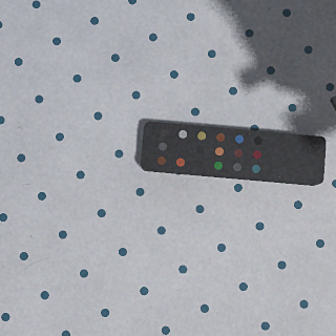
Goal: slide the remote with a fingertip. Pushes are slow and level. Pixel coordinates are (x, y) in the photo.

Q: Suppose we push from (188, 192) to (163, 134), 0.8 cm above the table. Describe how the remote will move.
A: It slides, and turns clockwise by about 25° (seen from above).
